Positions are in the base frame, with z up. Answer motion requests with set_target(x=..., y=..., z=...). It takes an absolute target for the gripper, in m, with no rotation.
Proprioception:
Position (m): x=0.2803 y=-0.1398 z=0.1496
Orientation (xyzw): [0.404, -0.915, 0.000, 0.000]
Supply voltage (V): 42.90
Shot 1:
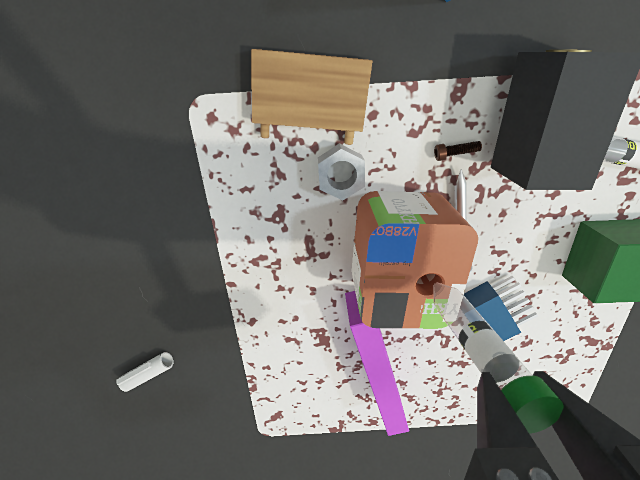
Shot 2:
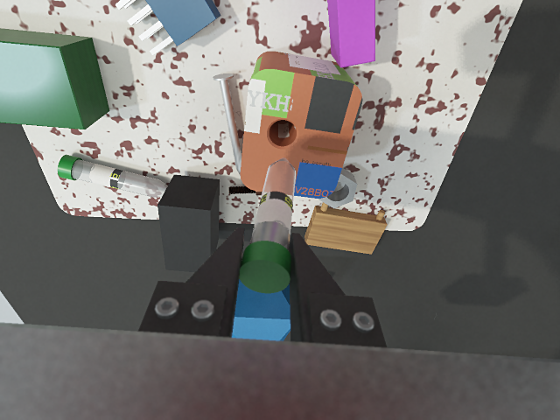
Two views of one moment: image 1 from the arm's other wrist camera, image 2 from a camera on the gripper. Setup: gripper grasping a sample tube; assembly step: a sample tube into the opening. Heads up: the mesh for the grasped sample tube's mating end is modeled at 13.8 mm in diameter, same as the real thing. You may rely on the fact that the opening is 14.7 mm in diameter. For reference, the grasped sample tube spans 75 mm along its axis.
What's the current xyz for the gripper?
x=0.2803 y=-0.1398 z=0.1496
